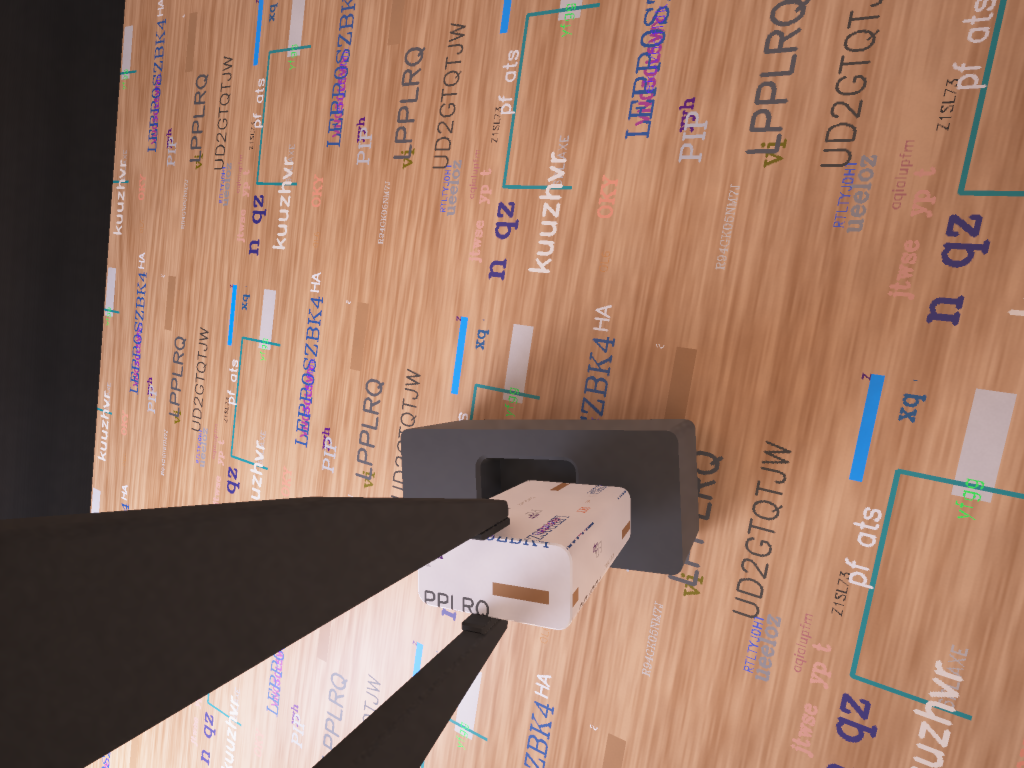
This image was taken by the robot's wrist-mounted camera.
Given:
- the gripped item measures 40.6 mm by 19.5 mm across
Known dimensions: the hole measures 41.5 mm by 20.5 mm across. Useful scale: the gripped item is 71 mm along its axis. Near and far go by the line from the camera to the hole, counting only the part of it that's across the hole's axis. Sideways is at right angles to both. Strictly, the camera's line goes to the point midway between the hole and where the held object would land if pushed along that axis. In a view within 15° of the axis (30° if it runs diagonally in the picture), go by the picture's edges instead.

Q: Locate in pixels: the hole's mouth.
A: (524, 485)

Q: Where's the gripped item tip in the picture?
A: (574, 510)

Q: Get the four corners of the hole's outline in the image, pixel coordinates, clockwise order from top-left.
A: (478, 458), (573, 461), (576, 515), (480, 507)

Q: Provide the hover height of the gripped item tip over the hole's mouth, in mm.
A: 7.8 mm

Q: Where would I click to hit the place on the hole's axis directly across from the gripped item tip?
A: (516, 489)

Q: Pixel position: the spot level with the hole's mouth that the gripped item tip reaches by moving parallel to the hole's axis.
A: (580, 505)

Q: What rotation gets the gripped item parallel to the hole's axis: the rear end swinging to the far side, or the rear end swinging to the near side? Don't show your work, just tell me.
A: far side

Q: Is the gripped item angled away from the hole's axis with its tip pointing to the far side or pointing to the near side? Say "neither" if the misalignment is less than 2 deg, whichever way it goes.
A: far side

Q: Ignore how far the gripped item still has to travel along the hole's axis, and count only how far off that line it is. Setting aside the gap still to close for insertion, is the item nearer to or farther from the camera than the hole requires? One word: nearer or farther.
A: nearer

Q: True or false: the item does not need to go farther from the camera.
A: False

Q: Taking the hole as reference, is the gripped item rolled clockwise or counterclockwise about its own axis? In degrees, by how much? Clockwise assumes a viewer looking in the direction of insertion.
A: clockwise, 1.9 deg

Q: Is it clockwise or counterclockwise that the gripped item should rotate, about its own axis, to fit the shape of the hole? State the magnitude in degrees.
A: counterclockwise, 1.9 deg
